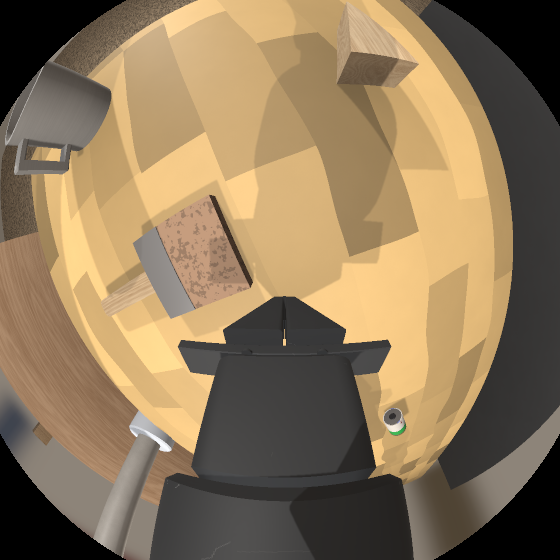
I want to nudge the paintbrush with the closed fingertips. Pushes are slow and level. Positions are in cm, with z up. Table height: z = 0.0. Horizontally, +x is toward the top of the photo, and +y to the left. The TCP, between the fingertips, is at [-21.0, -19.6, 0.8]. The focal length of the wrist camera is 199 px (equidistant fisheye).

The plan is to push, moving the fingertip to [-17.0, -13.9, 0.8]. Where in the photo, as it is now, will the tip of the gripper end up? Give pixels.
[199, 249]

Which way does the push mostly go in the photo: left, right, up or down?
left

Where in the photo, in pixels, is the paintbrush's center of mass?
[165, 273]

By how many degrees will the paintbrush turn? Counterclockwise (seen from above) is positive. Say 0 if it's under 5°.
20

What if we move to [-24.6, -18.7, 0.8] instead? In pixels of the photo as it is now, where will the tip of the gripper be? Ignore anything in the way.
[272, 346]

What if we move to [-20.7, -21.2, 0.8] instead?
[308, 300]
